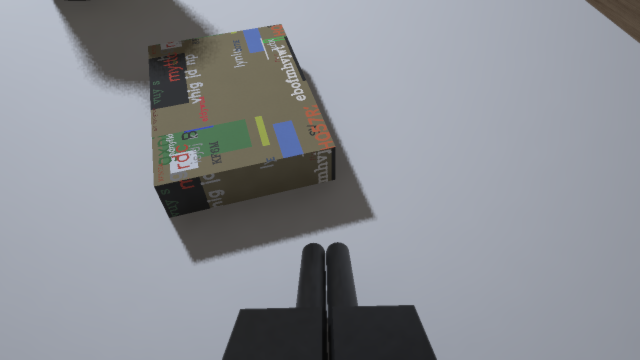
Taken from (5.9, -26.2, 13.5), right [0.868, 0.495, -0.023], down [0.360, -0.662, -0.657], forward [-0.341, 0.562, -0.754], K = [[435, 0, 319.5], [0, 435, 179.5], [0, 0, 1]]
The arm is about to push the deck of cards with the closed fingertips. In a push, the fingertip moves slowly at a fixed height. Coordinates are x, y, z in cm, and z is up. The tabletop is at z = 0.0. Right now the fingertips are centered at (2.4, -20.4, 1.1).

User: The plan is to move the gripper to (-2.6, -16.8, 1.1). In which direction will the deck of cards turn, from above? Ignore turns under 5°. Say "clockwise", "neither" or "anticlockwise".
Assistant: neither

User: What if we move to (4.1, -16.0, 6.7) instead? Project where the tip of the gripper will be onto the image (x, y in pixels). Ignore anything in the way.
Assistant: (459, 67)

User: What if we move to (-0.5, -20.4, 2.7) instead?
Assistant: (242, 210)

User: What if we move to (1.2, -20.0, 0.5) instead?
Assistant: (301, 259)
